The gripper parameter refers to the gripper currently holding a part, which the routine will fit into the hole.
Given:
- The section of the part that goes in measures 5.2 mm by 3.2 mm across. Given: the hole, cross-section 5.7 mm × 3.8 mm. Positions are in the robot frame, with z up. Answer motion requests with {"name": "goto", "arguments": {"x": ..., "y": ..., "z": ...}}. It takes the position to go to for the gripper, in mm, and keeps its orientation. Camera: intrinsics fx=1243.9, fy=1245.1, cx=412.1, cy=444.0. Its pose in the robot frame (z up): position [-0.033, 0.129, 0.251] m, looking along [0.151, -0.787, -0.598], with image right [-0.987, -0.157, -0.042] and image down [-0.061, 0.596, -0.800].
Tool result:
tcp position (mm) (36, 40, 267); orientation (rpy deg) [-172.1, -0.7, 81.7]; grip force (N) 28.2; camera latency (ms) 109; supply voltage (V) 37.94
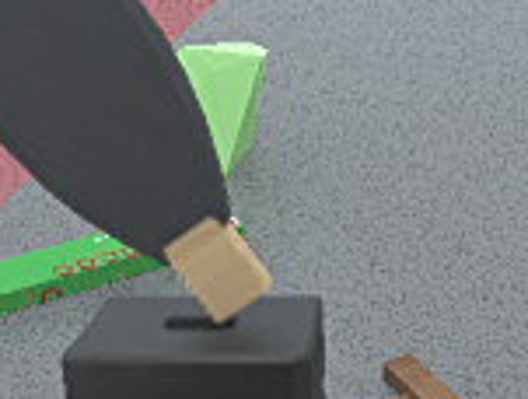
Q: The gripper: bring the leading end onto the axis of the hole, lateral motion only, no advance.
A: {"name": "goto", "arguments": {"x": 40, "y": 40, "z": 267}}
